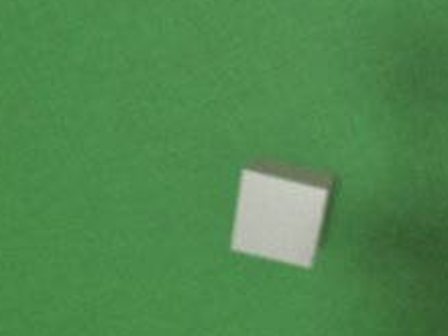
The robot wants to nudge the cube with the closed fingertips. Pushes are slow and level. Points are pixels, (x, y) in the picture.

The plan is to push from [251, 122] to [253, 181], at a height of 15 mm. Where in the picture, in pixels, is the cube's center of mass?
[284, 210]

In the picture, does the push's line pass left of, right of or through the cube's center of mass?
Left of it

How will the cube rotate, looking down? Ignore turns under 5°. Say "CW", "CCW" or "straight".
CCW
